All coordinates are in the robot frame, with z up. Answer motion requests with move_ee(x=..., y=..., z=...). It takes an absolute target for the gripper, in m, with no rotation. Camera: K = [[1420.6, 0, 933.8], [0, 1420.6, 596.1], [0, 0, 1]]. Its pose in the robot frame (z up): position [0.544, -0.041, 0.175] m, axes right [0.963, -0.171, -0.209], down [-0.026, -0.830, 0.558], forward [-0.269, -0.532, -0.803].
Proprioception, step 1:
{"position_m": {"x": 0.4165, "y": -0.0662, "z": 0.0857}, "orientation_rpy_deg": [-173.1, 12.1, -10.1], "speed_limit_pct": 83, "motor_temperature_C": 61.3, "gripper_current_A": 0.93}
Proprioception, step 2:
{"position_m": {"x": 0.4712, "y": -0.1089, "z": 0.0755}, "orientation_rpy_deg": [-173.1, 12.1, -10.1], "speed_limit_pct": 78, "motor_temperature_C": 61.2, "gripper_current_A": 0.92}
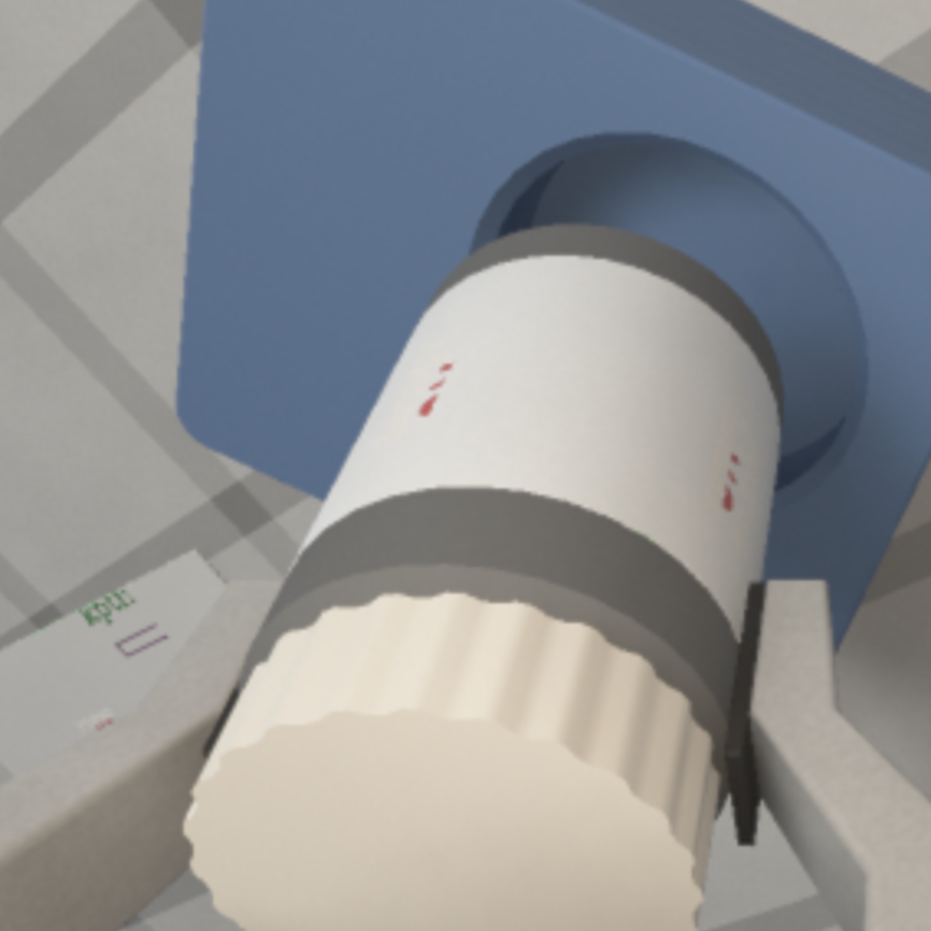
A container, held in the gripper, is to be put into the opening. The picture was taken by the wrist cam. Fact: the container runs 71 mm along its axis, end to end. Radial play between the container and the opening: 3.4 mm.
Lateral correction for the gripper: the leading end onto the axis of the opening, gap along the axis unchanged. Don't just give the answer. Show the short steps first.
Now at {"x": 0.4712, "y": -0.1089, "z": 0.0755}
Move by {"x": 0.0014, "y": -0.0017, "z": 0.0000}
x: 0.4712 + 0.0014 = 0.4726
y: -0.1089 - 0.0017 = -0.1106
z: 0.0755 + 0.0000 = 0.0755
=> move_ee(x=0.4726, y=-0.1106, z=0.0755)
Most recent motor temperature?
61.2 C
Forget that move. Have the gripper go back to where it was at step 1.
move_ee(x=0.4165, y=-0.0662, z=0.0857)
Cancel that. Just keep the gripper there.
move_ee(x=0.4712, y=-0.1089, z=0.0755)
